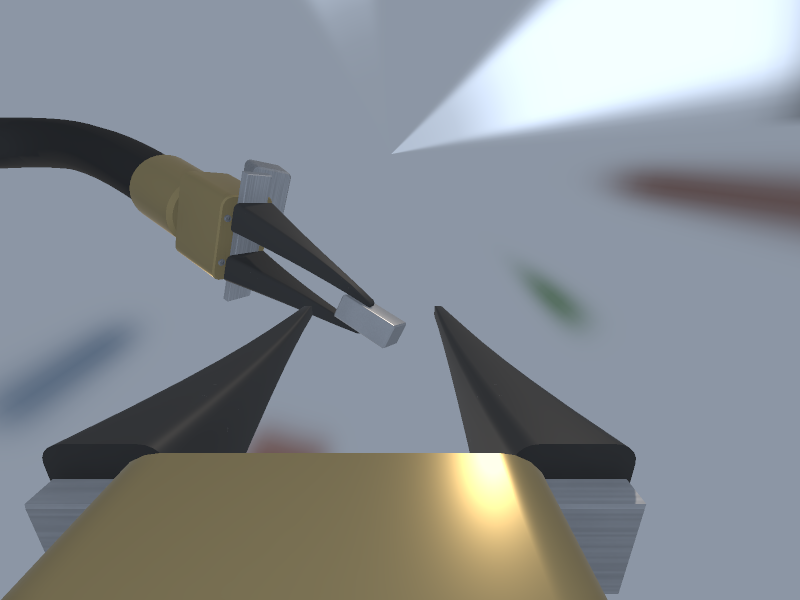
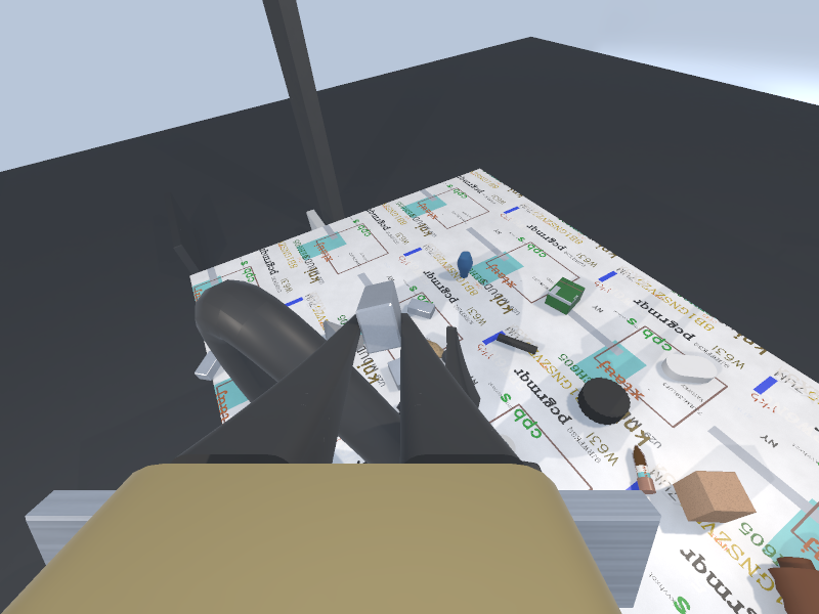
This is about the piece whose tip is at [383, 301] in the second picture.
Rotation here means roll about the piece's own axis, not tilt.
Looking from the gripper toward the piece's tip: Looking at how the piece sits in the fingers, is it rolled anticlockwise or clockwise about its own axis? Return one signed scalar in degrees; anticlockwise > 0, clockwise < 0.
+13
